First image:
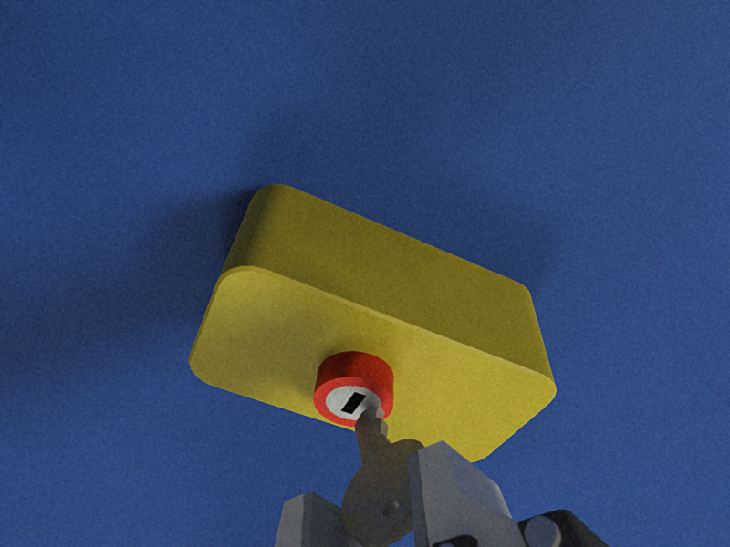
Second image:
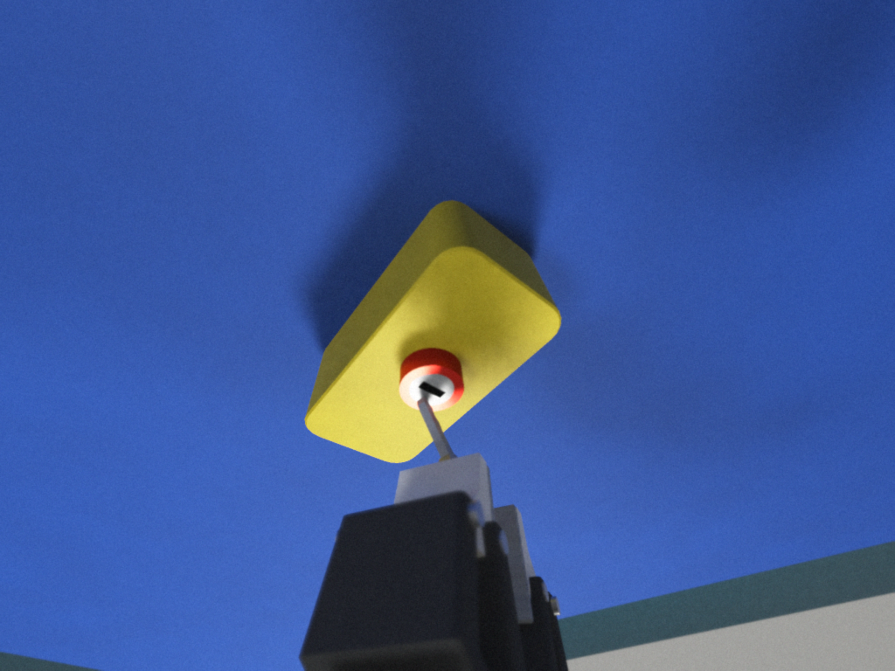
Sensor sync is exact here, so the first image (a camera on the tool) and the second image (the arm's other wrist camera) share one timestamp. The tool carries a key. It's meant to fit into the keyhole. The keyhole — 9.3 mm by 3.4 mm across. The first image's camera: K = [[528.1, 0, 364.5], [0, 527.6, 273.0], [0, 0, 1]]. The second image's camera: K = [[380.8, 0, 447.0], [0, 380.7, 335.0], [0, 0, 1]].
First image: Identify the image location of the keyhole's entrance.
[353, 403]

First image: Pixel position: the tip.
[368, 413]

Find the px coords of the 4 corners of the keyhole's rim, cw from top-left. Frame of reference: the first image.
[354, 391], [366, 395], [351, 414], [340, 410]

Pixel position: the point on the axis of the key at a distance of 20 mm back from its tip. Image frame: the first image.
[380, 457]

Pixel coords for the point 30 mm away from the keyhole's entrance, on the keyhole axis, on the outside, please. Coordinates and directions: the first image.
[343, 515]

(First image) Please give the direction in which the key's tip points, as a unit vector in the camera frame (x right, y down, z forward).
[-0.13, -0.25, 0.96]

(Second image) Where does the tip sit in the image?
[421, 399]

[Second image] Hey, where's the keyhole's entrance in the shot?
[432, 389]

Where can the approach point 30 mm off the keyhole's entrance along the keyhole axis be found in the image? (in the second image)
[436, 471]

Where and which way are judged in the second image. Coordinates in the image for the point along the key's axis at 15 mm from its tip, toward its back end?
[440, 439]

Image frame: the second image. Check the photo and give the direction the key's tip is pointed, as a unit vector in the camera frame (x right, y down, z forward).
[-0.42, -0.75, 0.51]

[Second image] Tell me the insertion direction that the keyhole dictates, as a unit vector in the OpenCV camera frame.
[-0.07, -0.61, 0.79]

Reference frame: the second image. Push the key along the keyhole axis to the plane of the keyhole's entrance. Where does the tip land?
[421, 397]

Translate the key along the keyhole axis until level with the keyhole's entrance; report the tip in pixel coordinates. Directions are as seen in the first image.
[368, 410]

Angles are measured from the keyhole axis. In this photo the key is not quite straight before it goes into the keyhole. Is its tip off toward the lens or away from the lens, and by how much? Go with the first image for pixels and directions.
Away from the lens, 26°

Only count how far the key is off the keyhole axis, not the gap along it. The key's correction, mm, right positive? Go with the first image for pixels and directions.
-4.2 mm

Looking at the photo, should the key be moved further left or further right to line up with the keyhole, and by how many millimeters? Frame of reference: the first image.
Further left, 4.2 mm

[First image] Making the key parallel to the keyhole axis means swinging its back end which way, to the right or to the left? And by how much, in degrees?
9° left

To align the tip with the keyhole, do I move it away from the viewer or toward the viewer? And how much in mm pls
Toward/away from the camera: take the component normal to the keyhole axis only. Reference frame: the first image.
2.4 mm toward

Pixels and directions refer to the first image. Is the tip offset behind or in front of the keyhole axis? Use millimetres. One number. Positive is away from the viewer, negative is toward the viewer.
2.4

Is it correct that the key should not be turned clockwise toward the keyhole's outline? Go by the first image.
Yes

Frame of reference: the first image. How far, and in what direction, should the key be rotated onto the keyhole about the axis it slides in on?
29 degrees counterclockwise

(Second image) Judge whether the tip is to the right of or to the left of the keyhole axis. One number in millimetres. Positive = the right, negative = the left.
-3.5

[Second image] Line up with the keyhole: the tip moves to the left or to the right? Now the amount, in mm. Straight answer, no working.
3.5 mm right
